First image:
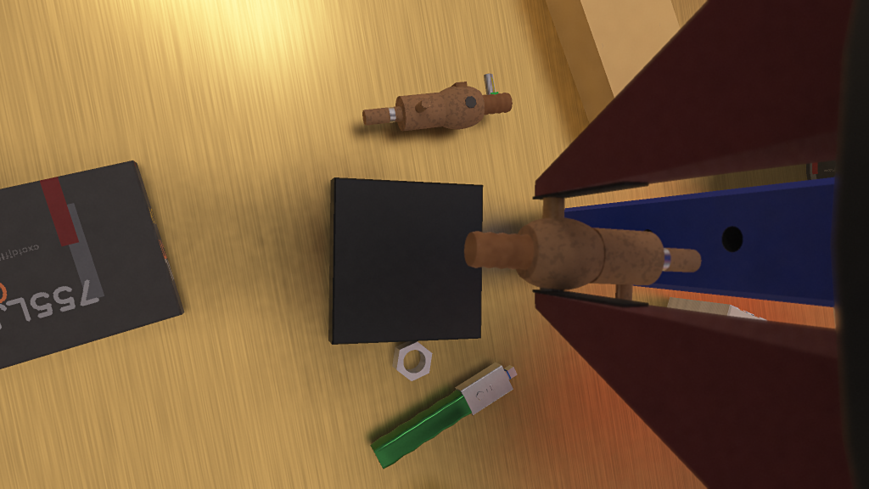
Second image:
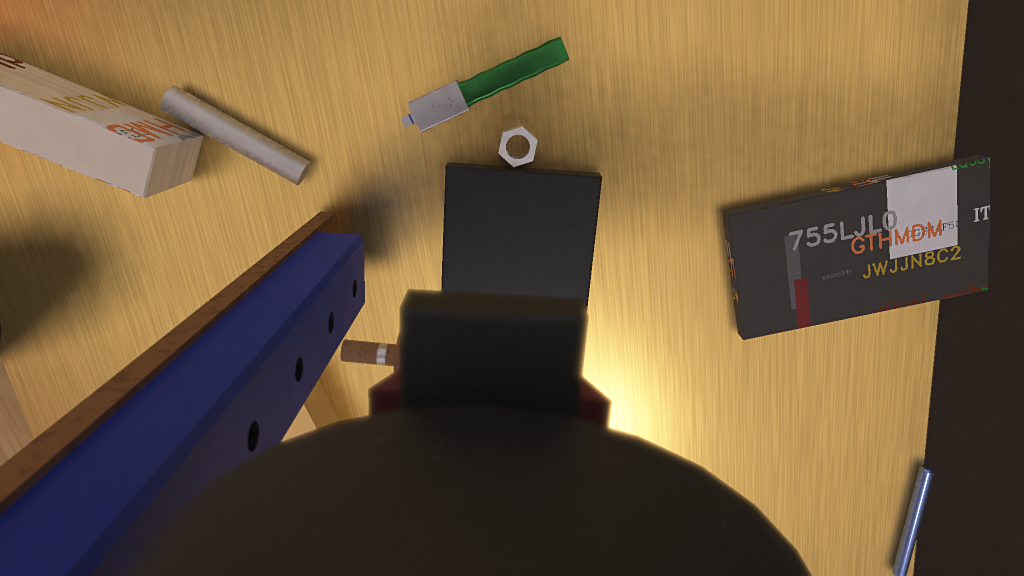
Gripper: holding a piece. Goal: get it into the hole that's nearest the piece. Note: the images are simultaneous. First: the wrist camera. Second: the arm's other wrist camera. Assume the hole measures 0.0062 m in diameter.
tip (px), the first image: (692, 260)
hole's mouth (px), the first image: (732, 239)
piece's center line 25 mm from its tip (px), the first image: (602, 256)
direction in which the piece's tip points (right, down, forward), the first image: [0.95, 0.05, 0.31]
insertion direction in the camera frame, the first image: [0.95, 0.00, 0.31]
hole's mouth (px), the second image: (299, 369)
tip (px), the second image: (343, 350)
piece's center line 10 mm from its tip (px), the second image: (384, 354)
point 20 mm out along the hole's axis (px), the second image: (381, 373)
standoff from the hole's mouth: 10.6 mm
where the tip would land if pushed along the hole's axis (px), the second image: (299, 348)
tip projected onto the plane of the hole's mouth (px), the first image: (728, 260)

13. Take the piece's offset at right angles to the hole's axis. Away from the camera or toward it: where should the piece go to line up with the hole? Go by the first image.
Toward it

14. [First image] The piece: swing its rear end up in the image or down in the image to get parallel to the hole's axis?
down

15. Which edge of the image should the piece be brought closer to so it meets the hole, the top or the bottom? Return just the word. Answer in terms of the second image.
bottom

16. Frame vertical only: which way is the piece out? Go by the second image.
Toward the top
